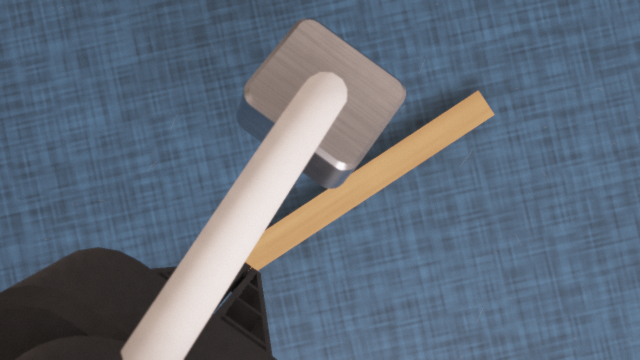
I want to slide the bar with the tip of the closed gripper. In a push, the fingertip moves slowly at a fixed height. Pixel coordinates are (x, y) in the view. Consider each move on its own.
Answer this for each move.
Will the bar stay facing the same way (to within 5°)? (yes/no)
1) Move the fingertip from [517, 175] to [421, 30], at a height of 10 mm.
no
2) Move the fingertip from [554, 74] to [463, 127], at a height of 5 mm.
yes
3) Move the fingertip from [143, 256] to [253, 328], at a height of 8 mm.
no
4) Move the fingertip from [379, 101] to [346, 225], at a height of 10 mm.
no
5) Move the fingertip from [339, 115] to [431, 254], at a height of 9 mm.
no
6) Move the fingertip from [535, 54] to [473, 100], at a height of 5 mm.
yes
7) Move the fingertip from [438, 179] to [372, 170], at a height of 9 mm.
no
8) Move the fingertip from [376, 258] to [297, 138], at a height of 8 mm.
no
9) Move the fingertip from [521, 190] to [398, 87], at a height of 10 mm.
no
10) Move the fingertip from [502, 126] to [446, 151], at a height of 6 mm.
yes
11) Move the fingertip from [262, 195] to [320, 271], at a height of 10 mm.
no
